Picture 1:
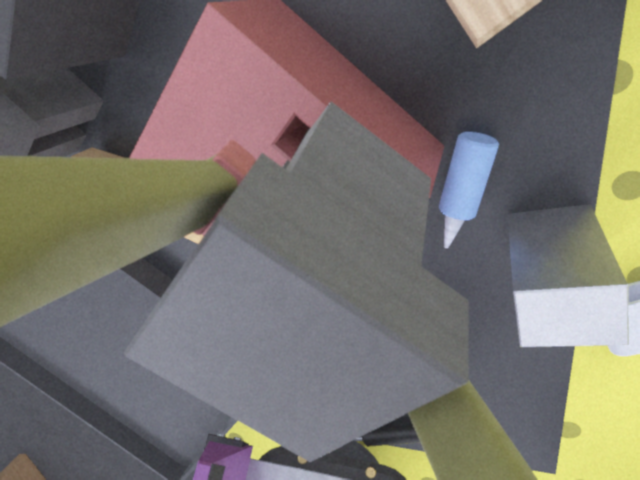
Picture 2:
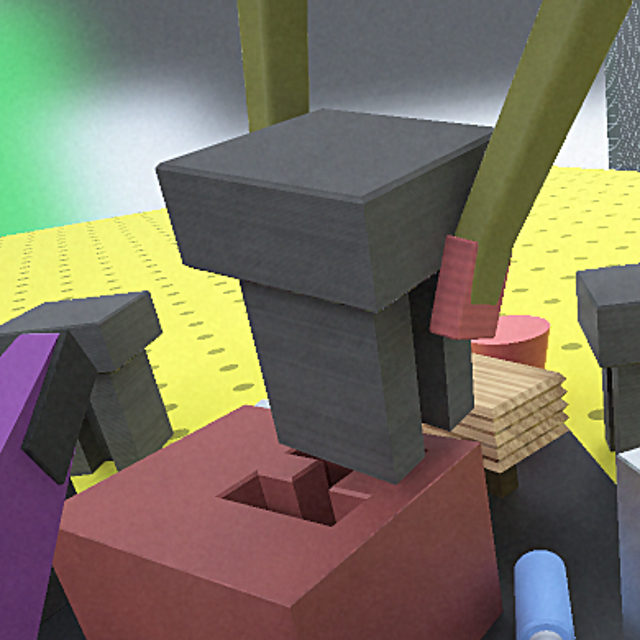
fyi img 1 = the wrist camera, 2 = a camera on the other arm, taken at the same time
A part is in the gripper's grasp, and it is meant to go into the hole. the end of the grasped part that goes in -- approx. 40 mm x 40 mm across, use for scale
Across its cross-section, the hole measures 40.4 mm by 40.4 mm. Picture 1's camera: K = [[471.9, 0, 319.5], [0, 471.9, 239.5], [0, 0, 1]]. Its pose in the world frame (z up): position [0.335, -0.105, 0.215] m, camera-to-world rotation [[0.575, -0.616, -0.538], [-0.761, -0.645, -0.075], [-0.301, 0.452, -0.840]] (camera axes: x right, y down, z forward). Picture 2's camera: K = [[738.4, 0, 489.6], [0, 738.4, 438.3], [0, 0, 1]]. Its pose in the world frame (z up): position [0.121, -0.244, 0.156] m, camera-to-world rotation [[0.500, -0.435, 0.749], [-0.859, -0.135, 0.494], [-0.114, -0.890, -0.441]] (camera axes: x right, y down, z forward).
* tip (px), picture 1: [345, 181]
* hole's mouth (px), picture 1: [306, 193]
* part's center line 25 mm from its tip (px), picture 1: [328, 225]
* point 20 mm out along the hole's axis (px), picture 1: [287, 215]
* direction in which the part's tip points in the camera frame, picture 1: [0.24, -0.61, 0.76]
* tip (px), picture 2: [379, 425]
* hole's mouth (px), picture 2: [324, 472]
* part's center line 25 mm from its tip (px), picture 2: [368, 348]
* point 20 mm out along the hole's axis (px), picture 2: [308, 407]
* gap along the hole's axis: 8 mm
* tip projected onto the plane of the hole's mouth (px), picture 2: [384, 448]
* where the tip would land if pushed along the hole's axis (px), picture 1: [350, 174]
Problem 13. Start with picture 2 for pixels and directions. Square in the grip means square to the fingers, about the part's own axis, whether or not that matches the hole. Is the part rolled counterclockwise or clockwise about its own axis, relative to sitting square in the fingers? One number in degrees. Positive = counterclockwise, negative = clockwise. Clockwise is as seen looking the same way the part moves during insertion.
6
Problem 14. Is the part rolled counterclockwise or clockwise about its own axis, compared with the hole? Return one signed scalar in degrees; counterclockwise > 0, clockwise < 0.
0
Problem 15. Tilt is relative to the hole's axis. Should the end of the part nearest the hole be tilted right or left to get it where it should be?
right
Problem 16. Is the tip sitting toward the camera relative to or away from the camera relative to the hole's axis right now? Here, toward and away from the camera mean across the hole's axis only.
away
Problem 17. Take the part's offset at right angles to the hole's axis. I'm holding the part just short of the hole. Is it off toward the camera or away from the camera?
It's off away from the camera.
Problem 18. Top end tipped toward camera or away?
toward
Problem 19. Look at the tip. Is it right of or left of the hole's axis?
right
